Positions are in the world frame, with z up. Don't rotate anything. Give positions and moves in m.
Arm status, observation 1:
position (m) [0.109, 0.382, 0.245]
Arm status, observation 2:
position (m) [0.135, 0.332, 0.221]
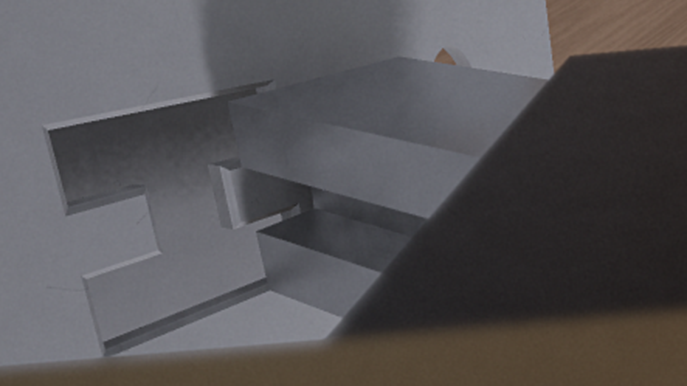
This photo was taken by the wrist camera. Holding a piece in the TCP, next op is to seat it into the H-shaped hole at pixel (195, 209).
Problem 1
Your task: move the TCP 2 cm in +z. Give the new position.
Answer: [0.135, 0.332, 0.241]
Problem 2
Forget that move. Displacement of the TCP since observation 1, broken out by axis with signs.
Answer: [0.026, -0.050, -0.024]
